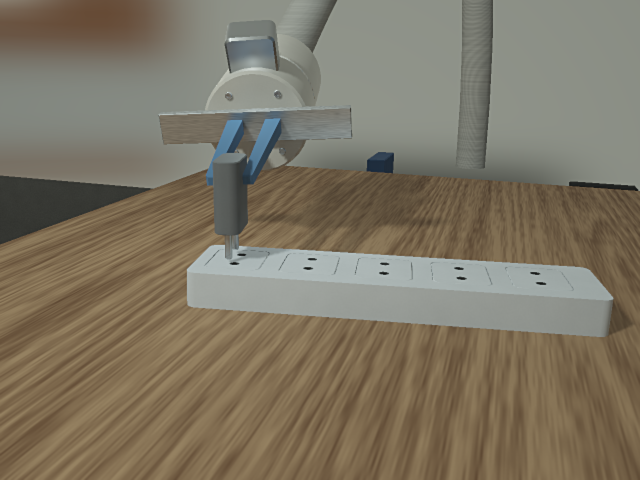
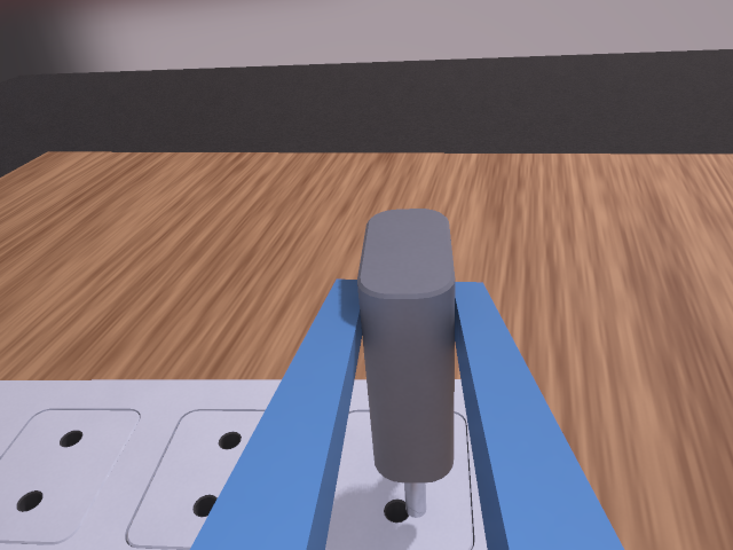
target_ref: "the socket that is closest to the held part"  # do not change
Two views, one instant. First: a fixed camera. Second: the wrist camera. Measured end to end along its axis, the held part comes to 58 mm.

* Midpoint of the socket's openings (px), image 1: x=238, y=259
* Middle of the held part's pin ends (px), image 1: x=232, y=253
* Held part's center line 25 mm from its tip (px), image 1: x=231, y=213
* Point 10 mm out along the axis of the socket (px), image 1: x=238, y=243
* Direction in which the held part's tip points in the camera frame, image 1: [-0.01, 0.96, 0.28]
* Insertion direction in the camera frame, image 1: [-0.03, 0.97, 0.25]
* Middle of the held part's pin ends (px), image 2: x=416, y=474
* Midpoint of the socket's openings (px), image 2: x=399, y=474
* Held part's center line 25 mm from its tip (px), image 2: x=412, y=390
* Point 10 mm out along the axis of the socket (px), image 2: x=396, y=445
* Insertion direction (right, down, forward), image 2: [0.09, 0.84, 0.54]
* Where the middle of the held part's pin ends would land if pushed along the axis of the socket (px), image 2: x=416, y=481
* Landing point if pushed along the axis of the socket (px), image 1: x=232, y=257
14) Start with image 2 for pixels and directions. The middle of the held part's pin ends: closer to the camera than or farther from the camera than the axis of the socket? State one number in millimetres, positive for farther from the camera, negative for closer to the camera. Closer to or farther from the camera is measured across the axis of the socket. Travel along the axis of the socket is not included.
-2.2
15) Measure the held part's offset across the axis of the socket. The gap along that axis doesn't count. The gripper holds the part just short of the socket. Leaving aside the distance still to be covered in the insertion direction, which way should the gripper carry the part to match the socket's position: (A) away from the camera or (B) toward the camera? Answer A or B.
A
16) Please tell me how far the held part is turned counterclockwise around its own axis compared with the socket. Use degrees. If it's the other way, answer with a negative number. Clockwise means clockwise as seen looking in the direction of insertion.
1
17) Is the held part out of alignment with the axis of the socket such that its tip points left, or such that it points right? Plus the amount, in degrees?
1 degree left
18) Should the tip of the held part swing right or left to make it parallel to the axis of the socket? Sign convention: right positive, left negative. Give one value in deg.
1
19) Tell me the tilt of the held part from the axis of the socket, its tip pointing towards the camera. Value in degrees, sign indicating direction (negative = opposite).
2
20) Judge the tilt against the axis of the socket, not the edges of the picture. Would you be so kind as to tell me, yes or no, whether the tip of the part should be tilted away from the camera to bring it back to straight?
Yes
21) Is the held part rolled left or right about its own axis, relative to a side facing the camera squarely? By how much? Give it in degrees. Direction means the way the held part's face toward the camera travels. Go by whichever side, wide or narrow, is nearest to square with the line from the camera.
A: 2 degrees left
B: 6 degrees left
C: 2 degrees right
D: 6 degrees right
A
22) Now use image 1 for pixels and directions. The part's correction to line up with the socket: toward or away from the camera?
Toward
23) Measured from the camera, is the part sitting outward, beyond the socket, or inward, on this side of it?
Outward
